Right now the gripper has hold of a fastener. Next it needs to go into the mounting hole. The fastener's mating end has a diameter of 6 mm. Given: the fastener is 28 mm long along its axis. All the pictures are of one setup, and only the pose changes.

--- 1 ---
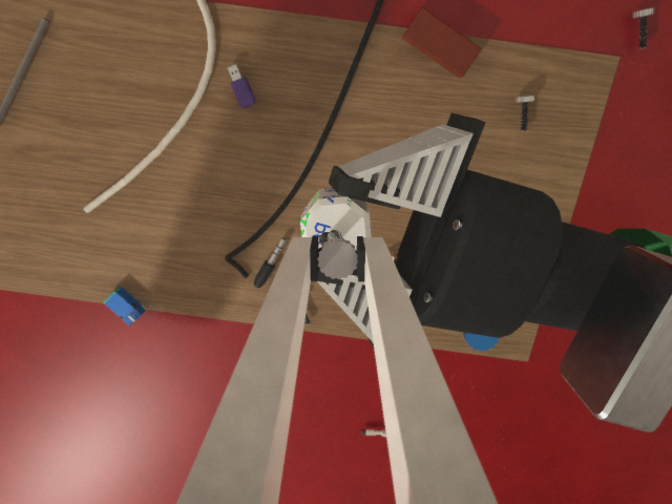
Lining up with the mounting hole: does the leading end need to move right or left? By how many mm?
2.7 mm left

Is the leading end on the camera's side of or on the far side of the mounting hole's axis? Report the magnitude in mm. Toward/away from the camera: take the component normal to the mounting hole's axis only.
1.8 mm to the camera's side

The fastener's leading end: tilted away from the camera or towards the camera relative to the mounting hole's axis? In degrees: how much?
0 deg

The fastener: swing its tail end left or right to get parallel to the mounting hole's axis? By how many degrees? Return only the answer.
3 deg left

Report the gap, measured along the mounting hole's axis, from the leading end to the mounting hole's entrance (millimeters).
0.6

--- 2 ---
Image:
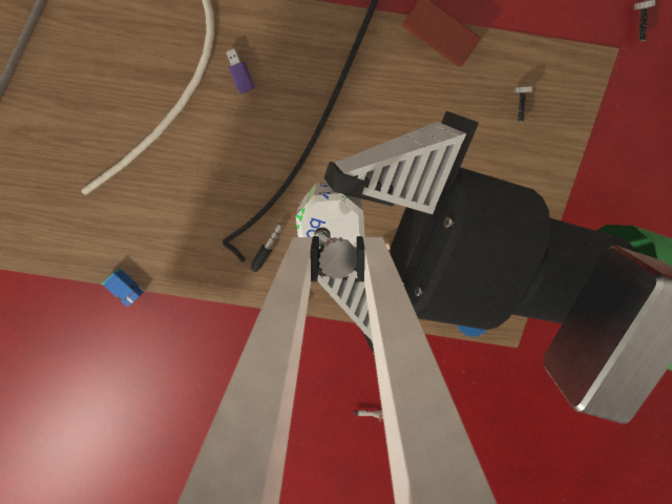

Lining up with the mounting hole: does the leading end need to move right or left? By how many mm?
0.2 mm right

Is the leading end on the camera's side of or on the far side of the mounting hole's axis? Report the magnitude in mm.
1.5 mm to the camera's side

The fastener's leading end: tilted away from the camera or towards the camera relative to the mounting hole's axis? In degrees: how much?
4 deg away

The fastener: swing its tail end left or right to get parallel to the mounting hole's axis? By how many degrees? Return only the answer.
14 deg left

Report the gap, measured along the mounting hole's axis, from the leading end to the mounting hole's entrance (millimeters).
7.0

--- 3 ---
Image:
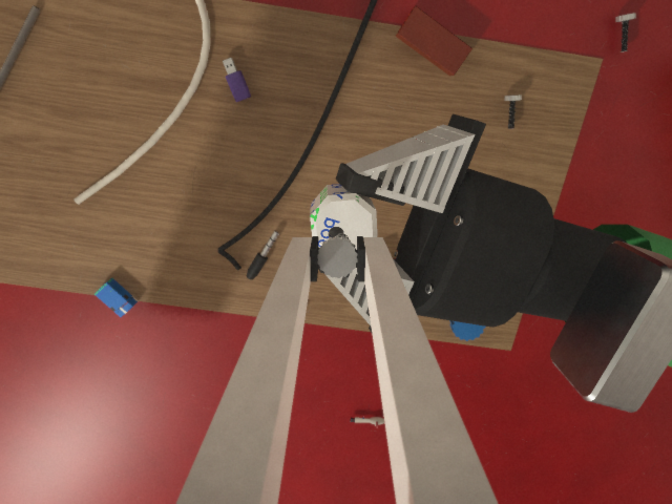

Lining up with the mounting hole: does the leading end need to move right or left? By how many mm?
1.9 mm left

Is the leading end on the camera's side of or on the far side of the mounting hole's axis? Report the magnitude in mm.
0.5 mm to the camera's side

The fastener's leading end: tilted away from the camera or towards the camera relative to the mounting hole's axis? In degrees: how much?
6 deg away

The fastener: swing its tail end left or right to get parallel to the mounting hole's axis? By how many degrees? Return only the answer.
5 deg right

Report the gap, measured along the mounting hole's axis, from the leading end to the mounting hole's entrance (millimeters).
10.0

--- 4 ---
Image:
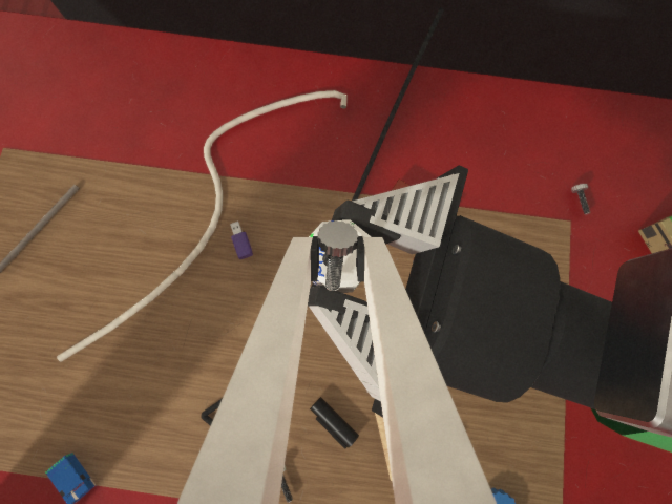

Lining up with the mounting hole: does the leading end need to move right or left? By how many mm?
0.6 mm left

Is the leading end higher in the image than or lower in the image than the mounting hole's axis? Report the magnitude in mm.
11.6 mm lower

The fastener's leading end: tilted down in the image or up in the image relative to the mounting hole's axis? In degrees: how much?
32 deg down

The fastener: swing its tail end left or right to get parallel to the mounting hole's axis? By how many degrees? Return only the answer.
2 deg left

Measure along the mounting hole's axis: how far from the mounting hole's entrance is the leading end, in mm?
Unclear when looking along the axis: about 0 to 16 mm. A side view would settle it.

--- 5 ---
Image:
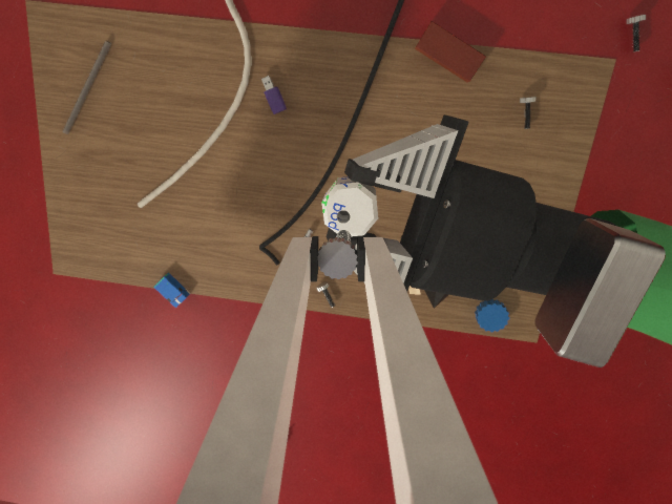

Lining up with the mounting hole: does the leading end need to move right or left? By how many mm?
2.7 mm left

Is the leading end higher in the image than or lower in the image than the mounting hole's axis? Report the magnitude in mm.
5.0 mm higher

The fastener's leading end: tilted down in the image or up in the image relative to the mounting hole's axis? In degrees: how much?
1 deg up

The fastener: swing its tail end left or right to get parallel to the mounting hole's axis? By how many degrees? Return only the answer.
2 deg right

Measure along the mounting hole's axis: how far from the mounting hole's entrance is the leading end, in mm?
Unclear when looking along the axis: about 42 to 67 mm. A side view would settle it.

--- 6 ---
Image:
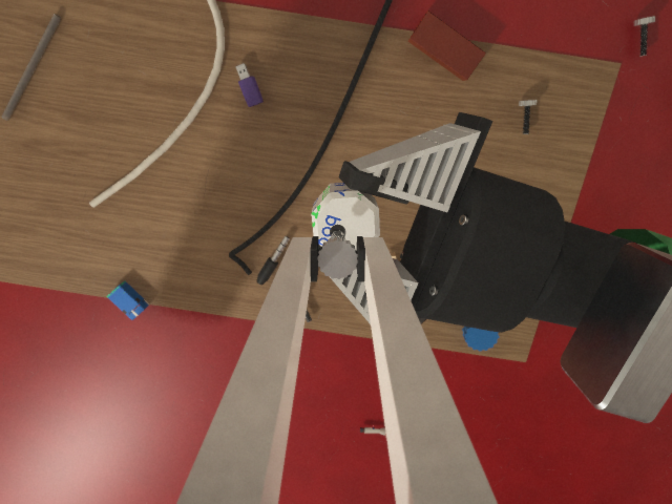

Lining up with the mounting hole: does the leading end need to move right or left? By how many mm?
0.0 mm

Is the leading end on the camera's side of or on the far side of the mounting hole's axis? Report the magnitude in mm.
0.0 mm

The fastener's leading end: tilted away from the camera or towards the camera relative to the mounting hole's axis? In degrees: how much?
0 deg

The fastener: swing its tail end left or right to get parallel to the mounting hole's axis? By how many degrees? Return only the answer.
0 deg

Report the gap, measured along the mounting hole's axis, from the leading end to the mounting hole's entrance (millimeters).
6.9

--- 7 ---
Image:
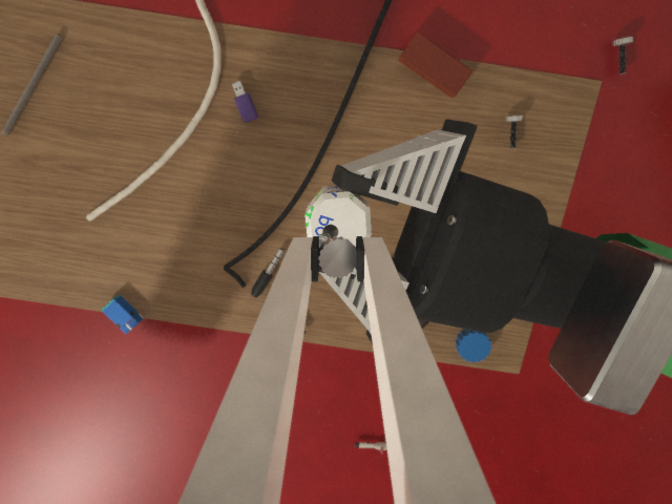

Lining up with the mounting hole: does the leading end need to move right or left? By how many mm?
2.4 mm right

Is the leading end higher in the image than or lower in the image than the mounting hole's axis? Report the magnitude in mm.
0.1 mm higher

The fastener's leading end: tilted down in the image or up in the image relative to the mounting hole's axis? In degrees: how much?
0 deg

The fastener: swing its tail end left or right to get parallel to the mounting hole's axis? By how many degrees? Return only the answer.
11 deg left

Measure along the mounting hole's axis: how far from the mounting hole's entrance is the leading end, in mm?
Unclear when looking along the axis: about 5 to 26 mm. A side view would settle it.

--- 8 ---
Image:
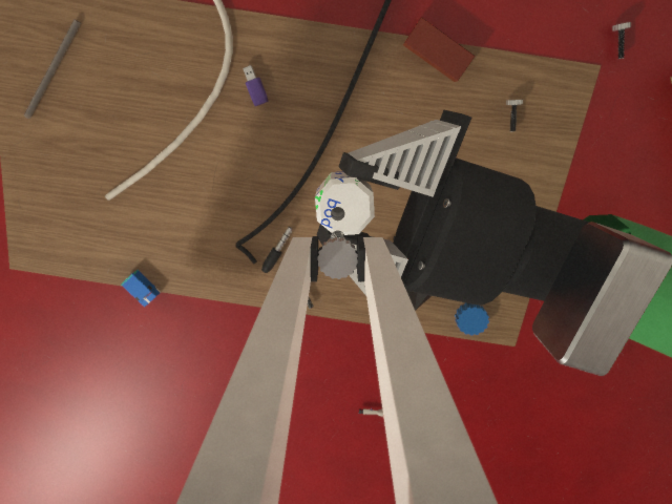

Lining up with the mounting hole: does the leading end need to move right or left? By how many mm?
0.0 mm

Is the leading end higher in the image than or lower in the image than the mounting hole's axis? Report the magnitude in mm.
0.4 mm lower

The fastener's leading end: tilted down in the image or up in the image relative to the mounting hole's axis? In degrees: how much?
0 deg

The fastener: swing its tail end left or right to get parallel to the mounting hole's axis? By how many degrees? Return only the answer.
0 deg

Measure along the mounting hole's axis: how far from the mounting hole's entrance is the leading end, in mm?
Unclear when looking along the axis: about 29 to 52 mm. A side view would settle it.
